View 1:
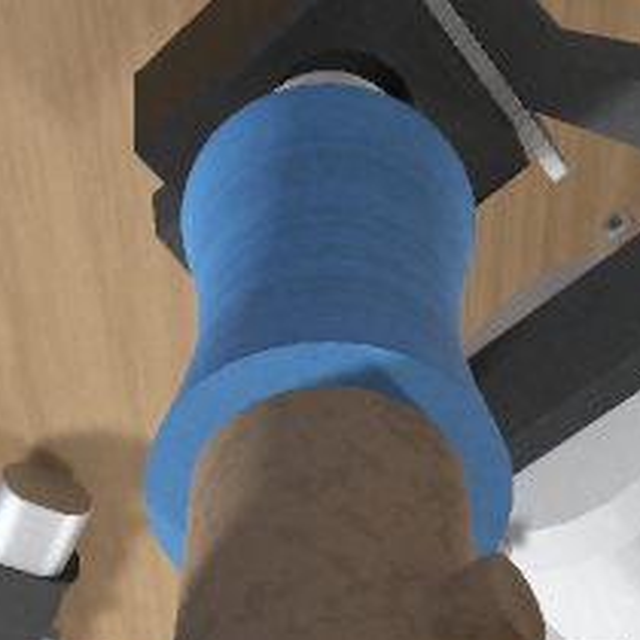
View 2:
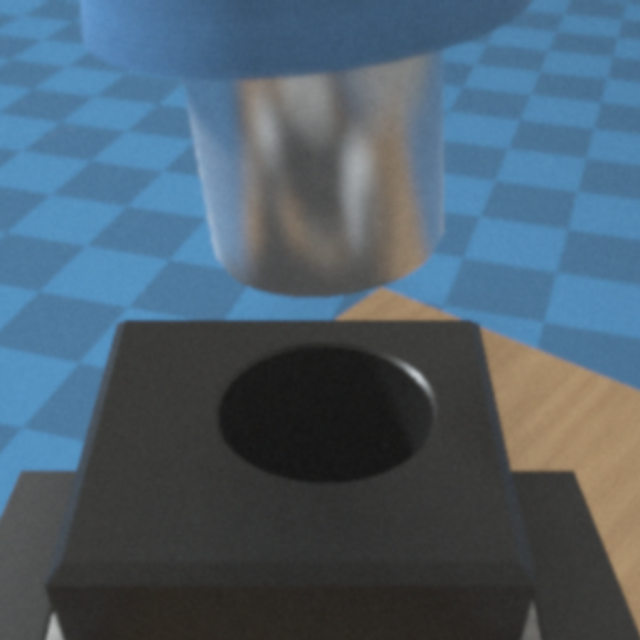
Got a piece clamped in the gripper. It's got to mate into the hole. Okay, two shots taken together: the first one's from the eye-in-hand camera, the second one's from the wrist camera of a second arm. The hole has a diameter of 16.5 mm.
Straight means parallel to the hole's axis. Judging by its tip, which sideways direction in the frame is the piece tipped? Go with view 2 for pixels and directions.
Right

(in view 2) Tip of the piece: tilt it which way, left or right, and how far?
5° to the left

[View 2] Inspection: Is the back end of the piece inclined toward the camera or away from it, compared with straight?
The back end is inclined 2° away from the camera.

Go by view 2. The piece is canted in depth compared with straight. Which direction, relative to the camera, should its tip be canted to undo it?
Away from the camera

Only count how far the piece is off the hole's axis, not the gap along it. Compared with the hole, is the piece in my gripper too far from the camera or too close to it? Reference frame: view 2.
It's too far from the camera.
